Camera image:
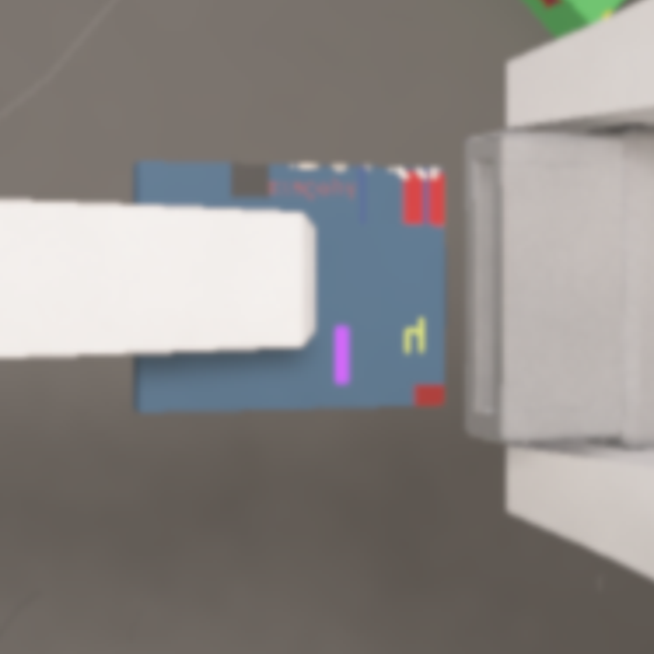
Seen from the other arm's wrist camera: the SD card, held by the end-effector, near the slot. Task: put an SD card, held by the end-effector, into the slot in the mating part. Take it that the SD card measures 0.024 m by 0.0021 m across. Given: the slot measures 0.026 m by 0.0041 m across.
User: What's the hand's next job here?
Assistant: It's lined up and straight, so slide it straight in.
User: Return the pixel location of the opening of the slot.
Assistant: [484, 286]
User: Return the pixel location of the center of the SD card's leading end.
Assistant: [441, 286]
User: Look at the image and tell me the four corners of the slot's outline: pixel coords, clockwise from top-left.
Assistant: [475, 162], [492, 160], [492, 413], [475, 410]
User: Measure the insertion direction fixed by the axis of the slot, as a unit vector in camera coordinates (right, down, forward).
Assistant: [0.95, 0.00, 0.30]
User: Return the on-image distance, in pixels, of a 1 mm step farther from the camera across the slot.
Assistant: 4.1
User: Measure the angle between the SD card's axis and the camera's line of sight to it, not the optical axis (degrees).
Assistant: 66.1
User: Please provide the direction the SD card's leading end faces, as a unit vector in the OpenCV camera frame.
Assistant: [0.95, 0.00, 0.30]
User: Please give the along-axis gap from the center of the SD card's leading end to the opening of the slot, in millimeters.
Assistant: 4.8
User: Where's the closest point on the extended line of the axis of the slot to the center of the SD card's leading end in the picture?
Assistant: [441, 286]
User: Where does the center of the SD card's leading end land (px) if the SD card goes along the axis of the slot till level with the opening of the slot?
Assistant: [484, 286]
